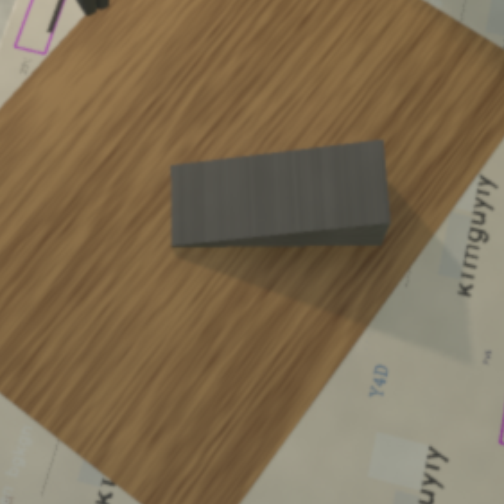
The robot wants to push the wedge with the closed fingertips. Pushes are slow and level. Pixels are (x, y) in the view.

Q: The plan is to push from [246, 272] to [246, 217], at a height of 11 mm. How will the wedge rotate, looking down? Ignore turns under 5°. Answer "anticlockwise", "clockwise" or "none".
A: clockwise
